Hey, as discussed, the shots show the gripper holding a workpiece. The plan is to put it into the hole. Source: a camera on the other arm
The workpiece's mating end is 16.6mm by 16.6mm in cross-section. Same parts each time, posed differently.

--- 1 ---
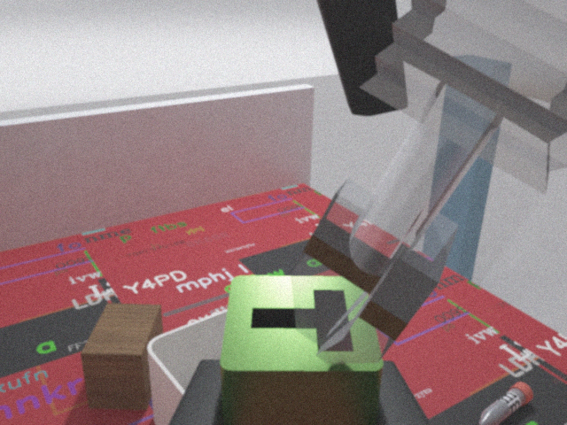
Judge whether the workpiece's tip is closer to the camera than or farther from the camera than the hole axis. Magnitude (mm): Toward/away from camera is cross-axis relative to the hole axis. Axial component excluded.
closer, 9 mm

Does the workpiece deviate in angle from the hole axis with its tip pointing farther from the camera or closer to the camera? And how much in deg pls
farther, 7°

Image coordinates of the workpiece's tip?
(317, 338)

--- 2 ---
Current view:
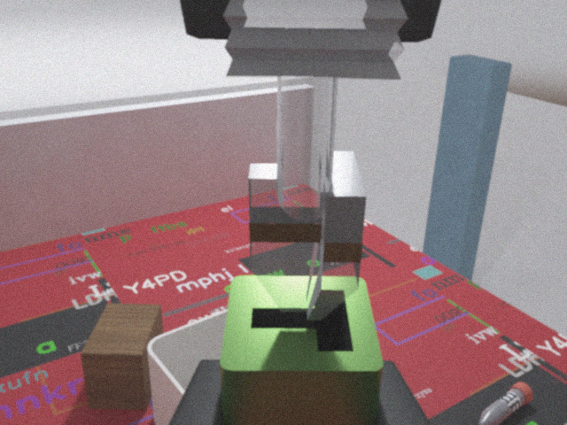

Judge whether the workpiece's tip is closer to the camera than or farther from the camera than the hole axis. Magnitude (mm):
0 mm

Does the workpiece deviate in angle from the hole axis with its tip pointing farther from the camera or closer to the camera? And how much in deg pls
0°

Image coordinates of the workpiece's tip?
(300, 307)

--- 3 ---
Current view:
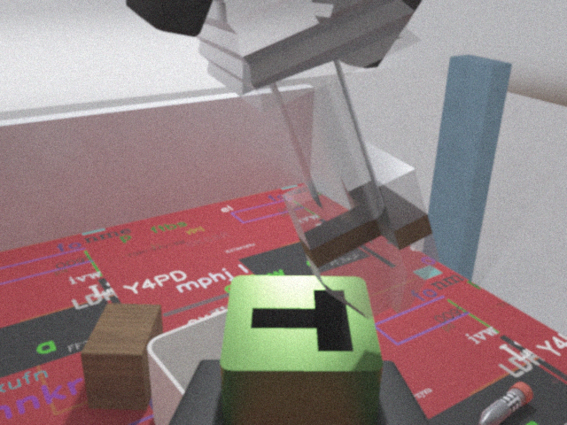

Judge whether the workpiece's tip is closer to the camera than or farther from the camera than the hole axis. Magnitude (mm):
0 mm

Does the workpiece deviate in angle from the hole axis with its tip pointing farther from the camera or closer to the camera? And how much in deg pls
farther, 3°

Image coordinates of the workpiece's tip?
(382, 307)

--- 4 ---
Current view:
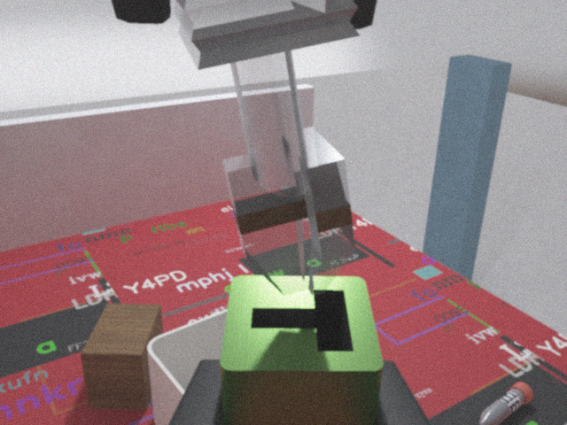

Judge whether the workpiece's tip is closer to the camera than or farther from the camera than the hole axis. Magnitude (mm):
farther, 3 mm

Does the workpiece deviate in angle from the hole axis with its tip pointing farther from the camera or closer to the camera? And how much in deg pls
0°

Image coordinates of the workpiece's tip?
(300, 287)

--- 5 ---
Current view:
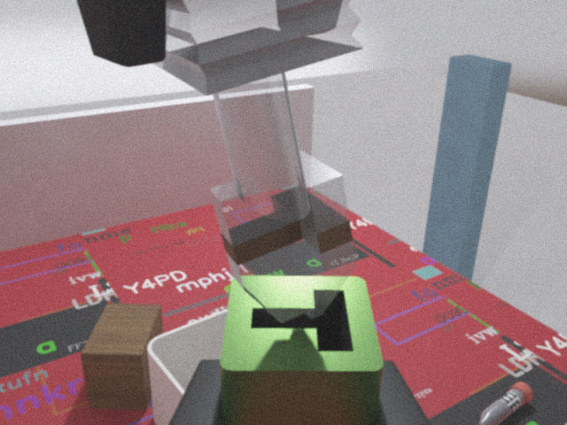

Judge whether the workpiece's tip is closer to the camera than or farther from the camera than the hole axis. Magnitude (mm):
closer, 2 mm

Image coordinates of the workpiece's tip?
(296, 312)

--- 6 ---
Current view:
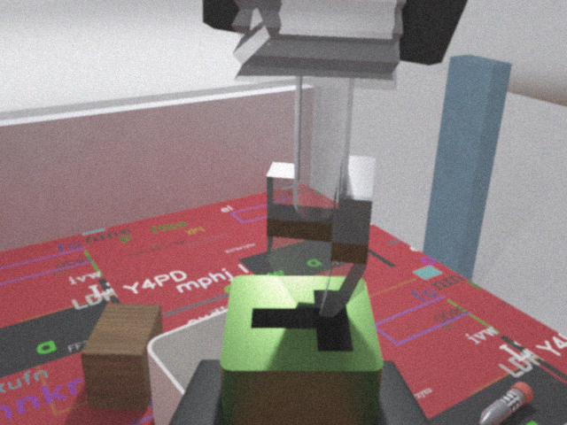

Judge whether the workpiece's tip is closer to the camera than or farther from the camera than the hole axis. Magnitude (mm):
farther, 4 mm

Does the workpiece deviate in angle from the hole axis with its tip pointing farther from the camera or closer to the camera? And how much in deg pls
0°

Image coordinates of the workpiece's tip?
(315, 303)

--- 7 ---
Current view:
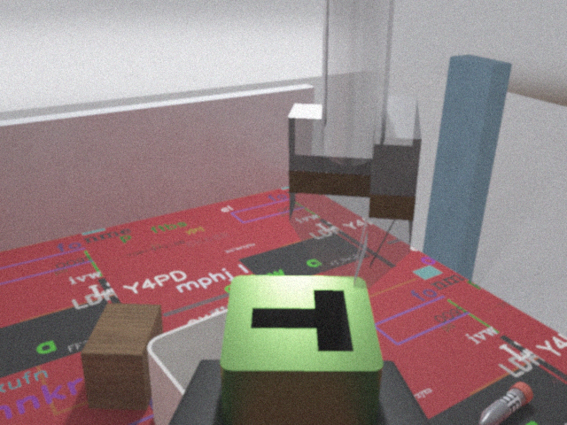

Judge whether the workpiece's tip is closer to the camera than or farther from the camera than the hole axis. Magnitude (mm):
closer, 6 mm

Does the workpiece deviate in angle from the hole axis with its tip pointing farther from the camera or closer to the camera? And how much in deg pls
farther, 1°

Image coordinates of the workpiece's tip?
(347, 274)

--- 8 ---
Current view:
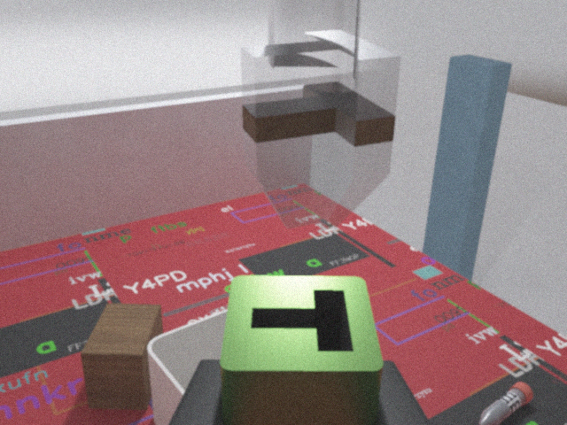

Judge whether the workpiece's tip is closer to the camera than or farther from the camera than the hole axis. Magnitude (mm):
closer, 5 mm

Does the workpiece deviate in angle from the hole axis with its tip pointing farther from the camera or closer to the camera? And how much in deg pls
farther, 1°

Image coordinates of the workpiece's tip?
(305, 221)
